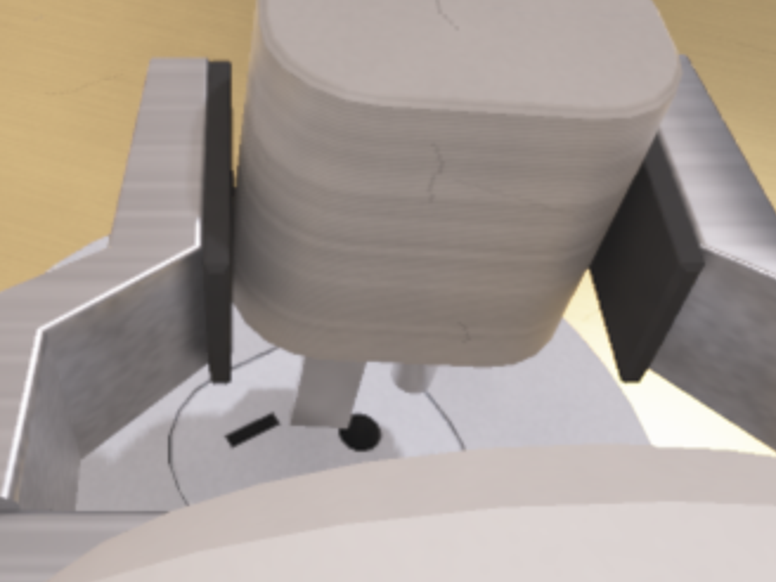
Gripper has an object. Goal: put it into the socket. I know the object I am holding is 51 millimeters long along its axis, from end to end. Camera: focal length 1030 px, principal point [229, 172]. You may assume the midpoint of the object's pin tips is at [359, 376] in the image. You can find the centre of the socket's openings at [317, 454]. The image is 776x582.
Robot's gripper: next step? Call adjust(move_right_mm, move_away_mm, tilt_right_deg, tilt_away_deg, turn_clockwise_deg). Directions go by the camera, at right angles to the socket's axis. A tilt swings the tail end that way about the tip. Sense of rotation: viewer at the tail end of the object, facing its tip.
adjust(-3.1, -6.3, -3, -2, -30)

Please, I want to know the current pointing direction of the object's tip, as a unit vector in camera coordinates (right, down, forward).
[-0.08, 0.70, 0.71]

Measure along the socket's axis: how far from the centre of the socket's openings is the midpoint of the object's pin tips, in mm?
8.2 mm

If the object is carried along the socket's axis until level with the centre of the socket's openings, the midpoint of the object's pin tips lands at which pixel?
[352, 413]

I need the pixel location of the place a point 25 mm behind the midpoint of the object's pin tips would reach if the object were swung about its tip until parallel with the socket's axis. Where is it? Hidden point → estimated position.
[387, 236]

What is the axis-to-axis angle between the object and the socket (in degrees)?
3.9
